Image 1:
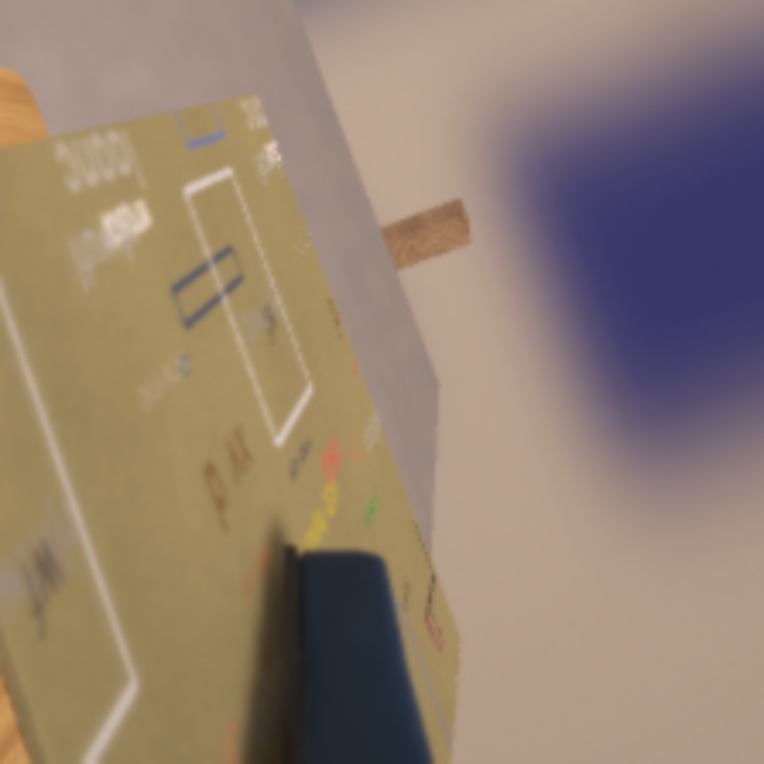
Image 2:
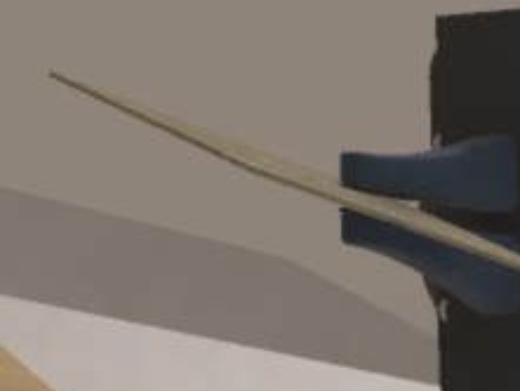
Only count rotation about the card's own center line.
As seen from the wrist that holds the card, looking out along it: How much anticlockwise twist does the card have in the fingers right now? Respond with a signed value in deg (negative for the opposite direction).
21

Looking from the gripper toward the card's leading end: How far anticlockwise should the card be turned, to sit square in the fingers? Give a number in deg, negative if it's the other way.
-21

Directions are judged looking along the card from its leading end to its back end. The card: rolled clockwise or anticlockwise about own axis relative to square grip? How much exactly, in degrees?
21 deg clockwise

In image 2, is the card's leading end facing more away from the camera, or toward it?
Toward
